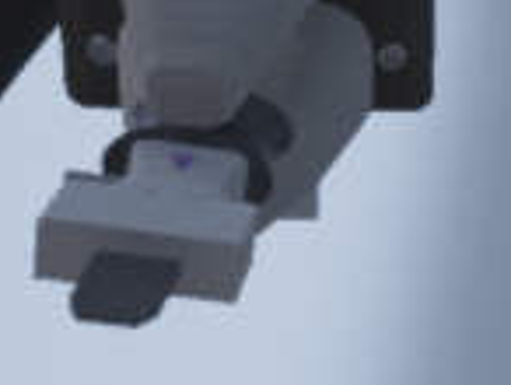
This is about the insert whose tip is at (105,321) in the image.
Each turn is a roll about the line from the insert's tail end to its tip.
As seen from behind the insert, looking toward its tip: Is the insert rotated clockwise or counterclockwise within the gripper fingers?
Counterclockwise
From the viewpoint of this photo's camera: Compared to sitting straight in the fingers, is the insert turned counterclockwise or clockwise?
Clockwise
